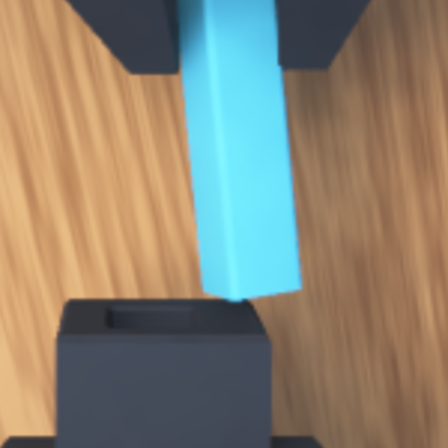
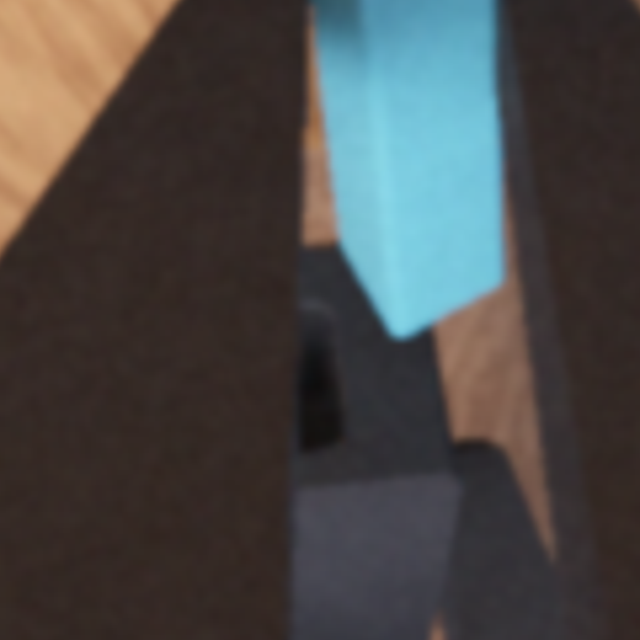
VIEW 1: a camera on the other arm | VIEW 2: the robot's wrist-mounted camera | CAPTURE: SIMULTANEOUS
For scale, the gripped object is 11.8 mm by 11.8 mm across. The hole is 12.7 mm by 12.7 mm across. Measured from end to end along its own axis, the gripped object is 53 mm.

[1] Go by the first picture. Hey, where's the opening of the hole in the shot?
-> (152, 317)
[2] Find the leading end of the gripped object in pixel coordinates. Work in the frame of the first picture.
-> (251, 289)
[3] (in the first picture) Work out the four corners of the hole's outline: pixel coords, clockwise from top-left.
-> (109, 306), (193, 306), (199, 328), (107, 328)
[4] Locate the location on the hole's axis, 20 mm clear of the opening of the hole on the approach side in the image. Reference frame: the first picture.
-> (152, 179)
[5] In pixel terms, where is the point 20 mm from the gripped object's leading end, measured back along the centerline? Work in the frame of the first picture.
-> (239, 158)
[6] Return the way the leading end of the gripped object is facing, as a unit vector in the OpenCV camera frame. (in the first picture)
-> [0.10, 0.99, 0.05]
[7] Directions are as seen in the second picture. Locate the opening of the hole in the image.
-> (268, 379)
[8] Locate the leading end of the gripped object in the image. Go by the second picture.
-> (421, 256)
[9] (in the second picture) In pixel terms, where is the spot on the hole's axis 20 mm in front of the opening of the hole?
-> (272, 274)
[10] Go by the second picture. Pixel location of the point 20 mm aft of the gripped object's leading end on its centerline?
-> (412, 138)
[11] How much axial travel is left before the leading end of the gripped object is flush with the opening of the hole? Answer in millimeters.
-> 2 mm
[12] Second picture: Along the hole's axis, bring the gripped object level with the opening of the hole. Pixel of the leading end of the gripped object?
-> (420, 267)
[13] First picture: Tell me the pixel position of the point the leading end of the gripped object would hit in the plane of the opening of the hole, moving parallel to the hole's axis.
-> (251, 302)
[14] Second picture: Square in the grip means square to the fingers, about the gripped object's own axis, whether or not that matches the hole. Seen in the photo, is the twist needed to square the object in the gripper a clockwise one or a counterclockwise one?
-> It's a clockwise twist.
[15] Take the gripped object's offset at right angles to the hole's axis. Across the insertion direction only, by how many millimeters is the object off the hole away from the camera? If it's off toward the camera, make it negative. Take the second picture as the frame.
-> +12 mm
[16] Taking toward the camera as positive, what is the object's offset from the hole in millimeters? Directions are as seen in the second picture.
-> -12 mm
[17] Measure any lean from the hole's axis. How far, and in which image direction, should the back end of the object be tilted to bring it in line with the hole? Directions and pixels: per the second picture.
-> 6.2° to the right
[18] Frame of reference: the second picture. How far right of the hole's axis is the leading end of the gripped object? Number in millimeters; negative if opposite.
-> 13
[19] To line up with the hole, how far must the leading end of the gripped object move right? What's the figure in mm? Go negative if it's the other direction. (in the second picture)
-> -13
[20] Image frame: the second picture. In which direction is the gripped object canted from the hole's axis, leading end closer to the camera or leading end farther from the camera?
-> closer
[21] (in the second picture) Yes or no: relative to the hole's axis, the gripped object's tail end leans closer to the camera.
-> no
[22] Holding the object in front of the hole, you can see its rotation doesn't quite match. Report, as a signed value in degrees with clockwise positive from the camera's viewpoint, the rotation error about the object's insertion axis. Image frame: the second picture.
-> -20.3 degrees
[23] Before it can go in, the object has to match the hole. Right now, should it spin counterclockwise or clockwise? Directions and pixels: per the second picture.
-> clockwise
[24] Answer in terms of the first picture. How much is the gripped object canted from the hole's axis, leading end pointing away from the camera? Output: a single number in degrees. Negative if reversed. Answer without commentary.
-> -2.6
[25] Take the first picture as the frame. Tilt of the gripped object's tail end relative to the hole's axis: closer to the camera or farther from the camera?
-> farther
